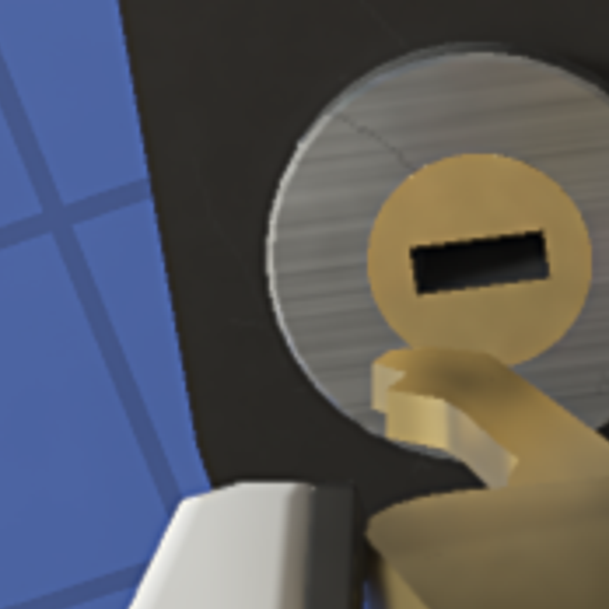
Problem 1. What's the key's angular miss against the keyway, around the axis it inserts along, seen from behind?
8 degrees clockwise

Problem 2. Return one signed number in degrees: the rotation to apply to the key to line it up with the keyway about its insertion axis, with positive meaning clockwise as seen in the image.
-8

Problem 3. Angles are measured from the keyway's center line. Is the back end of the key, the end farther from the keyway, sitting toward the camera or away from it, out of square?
Toward the camera

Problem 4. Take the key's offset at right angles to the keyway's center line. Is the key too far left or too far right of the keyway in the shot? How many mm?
Left, 2.9 mm

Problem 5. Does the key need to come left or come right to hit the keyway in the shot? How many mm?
Right, 2.9 mm

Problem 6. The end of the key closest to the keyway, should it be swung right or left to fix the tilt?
It should be swung right.

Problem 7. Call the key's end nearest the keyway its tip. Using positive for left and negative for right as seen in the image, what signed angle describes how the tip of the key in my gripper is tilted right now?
17°

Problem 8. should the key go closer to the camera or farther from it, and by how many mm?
closer to the camera, 5.2 mm

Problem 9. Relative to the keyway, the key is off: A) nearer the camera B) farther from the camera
B
